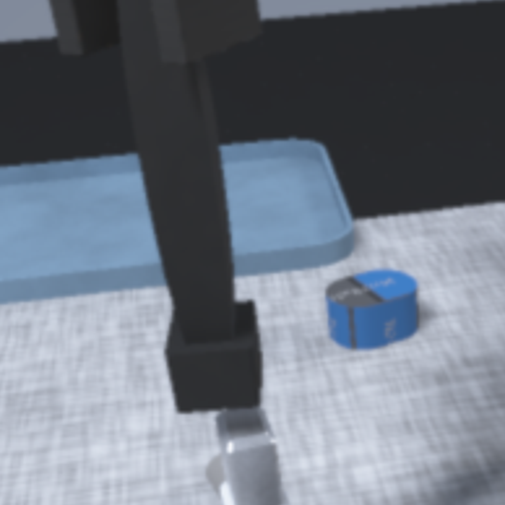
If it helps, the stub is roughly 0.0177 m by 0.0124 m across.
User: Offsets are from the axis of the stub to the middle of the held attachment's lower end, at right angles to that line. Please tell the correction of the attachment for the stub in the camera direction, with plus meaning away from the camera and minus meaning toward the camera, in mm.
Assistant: -4.6 mm

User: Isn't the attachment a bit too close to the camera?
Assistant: No

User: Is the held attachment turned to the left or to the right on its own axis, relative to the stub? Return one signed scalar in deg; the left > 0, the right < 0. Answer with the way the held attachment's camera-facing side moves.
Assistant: 12

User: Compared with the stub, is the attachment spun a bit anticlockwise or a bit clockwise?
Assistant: clockwise

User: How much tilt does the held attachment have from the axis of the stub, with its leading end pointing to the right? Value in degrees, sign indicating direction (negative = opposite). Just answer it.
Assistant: 0

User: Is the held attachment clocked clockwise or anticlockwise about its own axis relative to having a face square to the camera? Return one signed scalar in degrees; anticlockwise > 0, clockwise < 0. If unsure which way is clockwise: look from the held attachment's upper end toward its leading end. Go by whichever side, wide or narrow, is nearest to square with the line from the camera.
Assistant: -7
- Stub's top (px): [243, 422]
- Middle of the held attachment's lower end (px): [221, 384]
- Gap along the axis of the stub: 8.5 mm
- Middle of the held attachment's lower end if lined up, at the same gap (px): [238, 391]
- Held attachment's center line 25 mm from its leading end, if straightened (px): [204, 288]
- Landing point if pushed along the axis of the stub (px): [226, 414]
